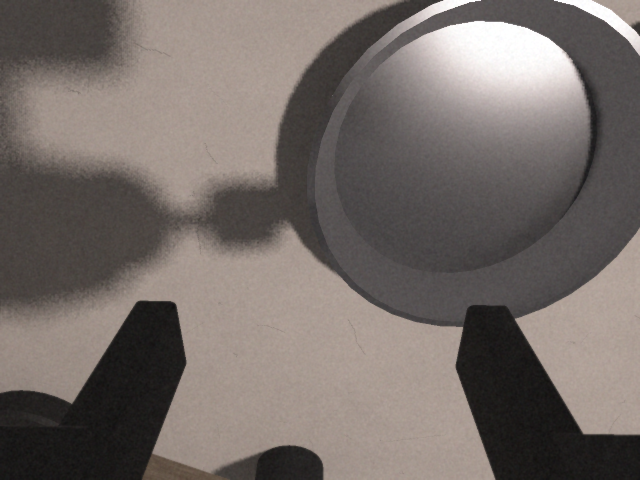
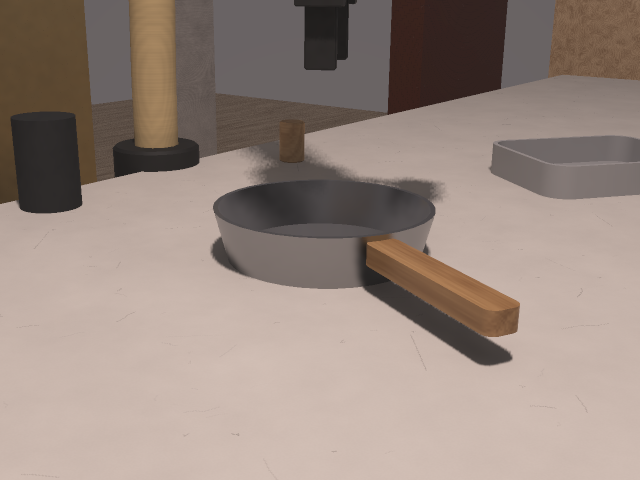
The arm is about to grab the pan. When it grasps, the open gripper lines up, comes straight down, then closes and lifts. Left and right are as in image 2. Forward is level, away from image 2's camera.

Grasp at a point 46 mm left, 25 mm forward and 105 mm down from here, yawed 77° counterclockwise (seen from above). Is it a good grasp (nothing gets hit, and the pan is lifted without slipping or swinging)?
No
